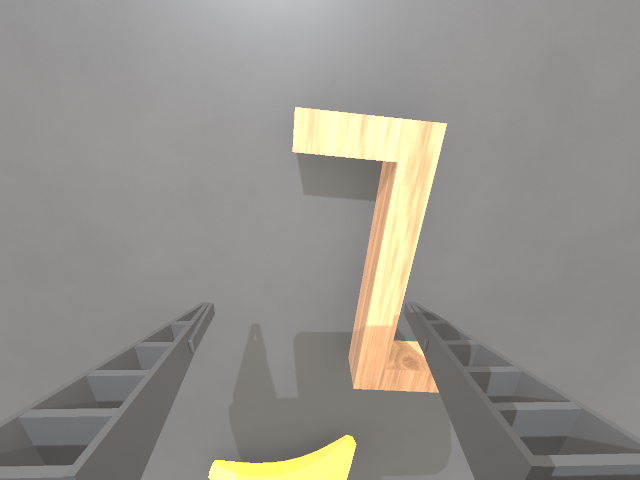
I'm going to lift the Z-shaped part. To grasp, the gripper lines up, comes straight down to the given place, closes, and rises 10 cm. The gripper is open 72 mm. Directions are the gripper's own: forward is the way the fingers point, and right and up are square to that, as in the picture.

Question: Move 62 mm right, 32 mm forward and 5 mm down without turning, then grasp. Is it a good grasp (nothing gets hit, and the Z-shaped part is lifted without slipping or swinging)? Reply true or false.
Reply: true

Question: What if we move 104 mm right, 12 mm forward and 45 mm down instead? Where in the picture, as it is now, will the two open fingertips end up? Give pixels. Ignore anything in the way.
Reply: (448, 370) and (590, 368)

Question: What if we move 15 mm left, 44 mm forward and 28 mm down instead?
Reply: (218, 302) and (346, 301)
